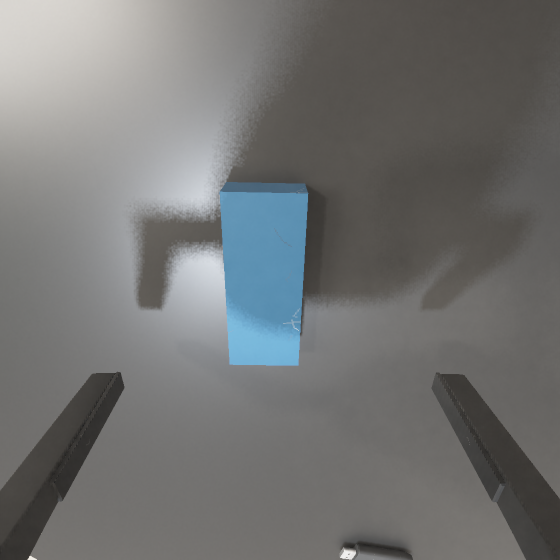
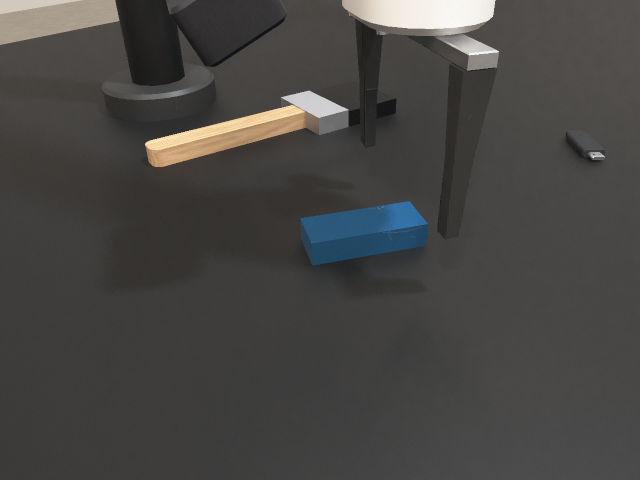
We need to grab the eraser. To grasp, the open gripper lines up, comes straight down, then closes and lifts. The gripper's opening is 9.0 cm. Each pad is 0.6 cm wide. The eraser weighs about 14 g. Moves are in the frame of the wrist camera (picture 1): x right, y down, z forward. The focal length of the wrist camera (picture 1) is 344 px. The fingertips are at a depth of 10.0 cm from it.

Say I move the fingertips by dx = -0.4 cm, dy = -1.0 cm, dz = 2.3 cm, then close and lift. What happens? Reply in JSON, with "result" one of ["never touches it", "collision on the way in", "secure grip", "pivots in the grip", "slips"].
{"result": "secure grip"}
